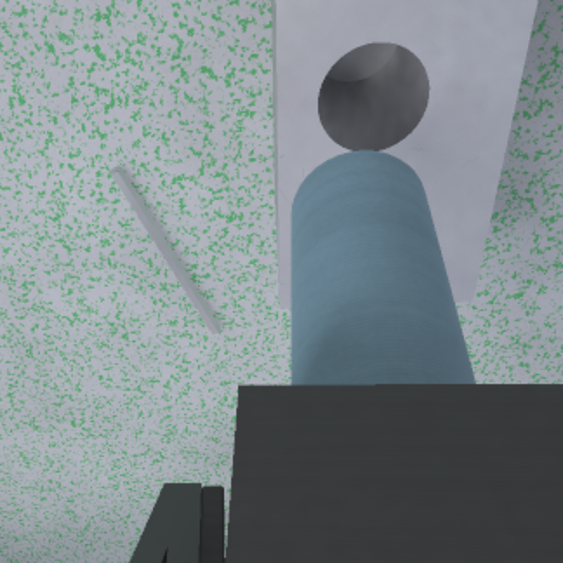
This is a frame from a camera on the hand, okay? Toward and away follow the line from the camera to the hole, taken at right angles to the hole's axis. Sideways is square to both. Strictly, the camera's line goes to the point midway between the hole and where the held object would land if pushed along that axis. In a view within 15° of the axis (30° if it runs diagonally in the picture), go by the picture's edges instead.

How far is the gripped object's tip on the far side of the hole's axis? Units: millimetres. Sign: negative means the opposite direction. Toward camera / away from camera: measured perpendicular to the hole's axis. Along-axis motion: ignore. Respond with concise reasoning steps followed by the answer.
Tip at (357, 213), hole at (373, 100)
Gap along the axis ≈ 44.0 mm
Pushed straight in, it lands at (334, 99)
Its miss has a component of 13.9 px nearer to the camera
Scale that way ≈ 4.9 px/mm
Offset = 13.9 / 4.9 = 2.8 mm
Answer: -2.8
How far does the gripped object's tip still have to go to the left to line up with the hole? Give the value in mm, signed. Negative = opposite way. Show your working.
Tip at (357, 213), hole at (373, 100)
Gap along the axis ≈ 44.0 mm
Pushed straight in, it lands at (334, 99)
Its miss has a component of 37.1 px to the left
Scale that way ≈ 5.3 px/mm
Offset = 37.1 / 5.3 = 7.0 mm
Answer: -7.0
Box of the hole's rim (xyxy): [318, 42, 429, 152]
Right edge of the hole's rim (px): (428, 80)
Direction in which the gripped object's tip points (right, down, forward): [0.09, -0.70, 0.71]
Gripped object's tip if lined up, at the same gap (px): (407, 215)
